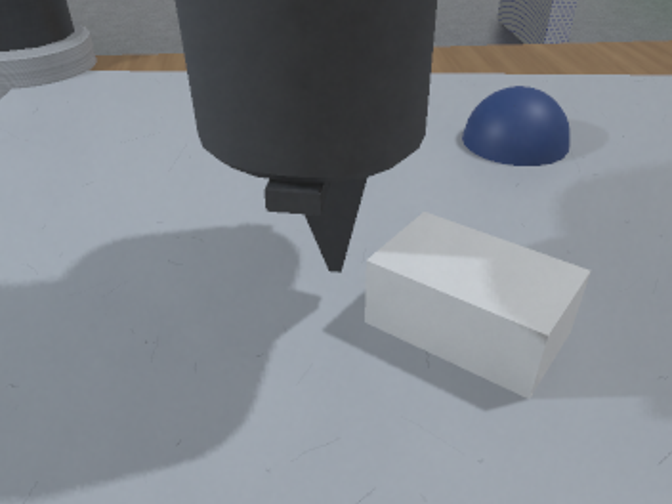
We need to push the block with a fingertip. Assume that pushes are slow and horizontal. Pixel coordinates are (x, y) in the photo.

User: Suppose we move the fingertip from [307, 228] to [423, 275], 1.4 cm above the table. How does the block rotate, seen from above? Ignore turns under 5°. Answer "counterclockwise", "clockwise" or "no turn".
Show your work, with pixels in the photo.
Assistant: In the photo, it goes mostly right.
The center of mass is at [472, 297].
The push's line passes through the center of mass.
Pushing right, through the center of mass, slides it with almost no turn.
Answer: no turn
